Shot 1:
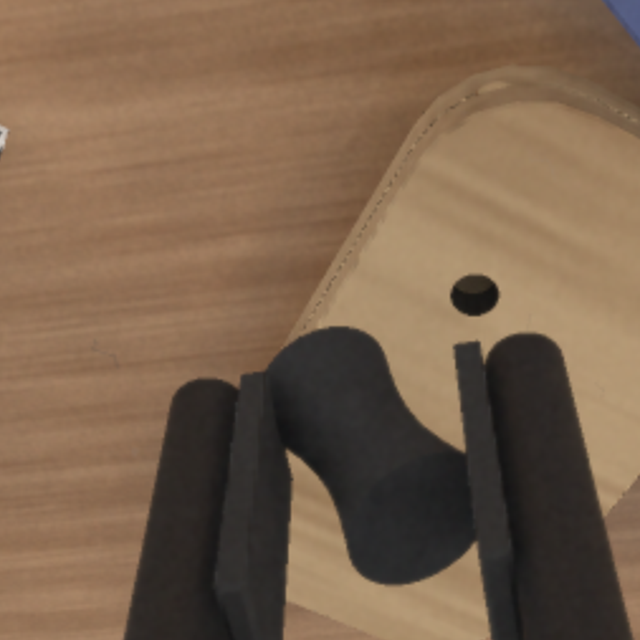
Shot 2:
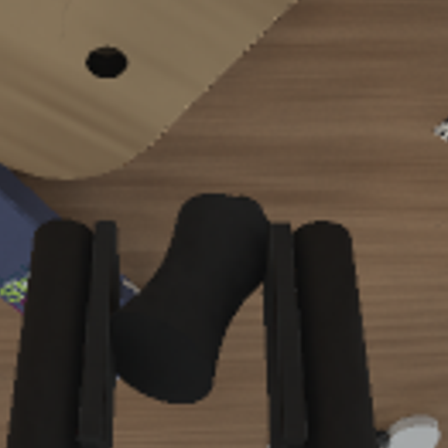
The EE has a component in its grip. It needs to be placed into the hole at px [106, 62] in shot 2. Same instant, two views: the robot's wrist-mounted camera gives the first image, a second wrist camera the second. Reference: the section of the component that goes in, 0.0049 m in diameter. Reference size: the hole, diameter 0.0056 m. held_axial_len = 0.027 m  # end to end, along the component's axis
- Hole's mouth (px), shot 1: (474, 295)
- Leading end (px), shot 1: (299, 359)
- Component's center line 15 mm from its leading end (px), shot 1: (363, 443)
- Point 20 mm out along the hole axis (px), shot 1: (481, 396)
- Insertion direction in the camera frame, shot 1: [0.04, -0.55, 0.83]
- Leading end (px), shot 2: (246, 210)
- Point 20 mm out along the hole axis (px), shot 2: (104, 167)
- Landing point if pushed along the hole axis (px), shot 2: (234, 102)
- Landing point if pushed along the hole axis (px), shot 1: (314, 257)
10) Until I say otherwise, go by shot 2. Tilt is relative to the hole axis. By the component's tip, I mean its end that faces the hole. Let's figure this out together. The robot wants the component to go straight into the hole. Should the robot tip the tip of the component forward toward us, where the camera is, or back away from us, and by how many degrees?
Forward toward us, 6 degrees.
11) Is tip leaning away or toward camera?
away
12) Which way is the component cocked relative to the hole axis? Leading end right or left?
Right
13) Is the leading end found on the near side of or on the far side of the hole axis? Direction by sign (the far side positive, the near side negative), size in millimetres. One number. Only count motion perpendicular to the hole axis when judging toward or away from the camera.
8
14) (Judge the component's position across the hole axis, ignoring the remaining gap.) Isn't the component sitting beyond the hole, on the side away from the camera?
Yes
